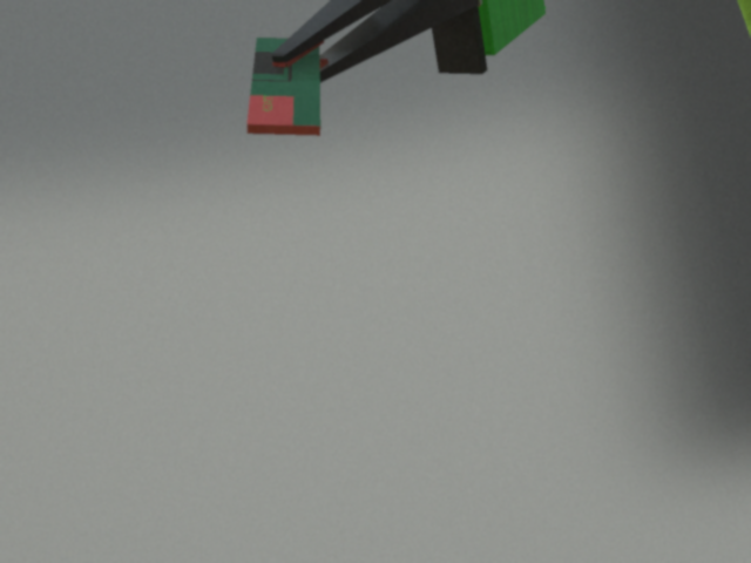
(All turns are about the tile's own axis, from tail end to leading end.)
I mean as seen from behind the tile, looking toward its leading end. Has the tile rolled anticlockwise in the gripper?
yes

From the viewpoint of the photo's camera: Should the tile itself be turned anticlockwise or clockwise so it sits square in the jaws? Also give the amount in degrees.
anticlockwise, 12.6 deg

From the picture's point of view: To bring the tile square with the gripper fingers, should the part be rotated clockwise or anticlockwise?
anticlockwise

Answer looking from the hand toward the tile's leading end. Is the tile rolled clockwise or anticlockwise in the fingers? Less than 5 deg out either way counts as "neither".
anticlockwise
